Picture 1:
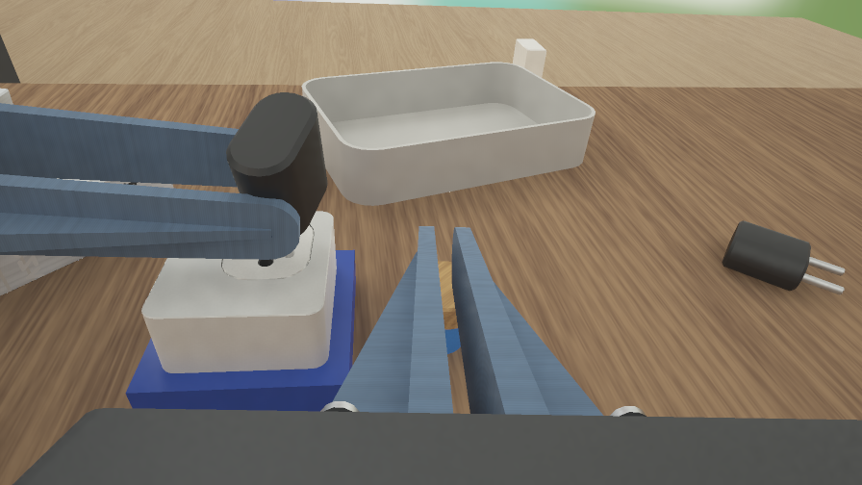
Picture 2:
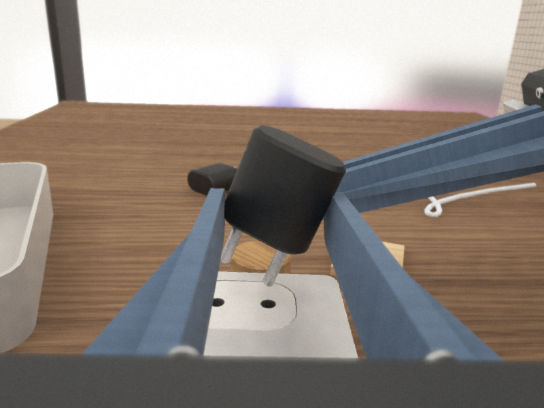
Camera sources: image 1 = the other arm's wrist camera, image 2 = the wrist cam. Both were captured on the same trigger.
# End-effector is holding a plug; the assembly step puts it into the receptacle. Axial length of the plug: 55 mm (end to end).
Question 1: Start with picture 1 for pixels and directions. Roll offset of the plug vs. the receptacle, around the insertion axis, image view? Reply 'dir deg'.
cw 18
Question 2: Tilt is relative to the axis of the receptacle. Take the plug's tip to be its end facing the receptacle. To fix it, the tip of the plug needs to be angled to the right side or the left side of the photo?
It needs to be angled to the left side.
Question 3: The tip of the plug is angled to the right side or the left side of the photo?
It is angled to the right side.
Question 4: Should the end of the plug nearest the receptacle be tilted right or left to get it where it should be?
left
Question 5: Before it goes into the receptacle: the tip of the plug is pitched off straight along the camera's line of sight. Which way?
Away from the lens
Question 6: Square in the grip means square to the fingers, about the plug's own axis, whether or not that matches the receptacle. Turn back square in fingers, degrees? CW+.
-20°
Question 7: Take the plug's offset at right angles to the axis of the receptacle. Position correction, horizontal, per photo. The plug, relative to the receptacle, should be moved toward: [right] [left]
Left
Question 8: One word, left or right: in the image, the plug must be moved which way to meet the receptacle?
left
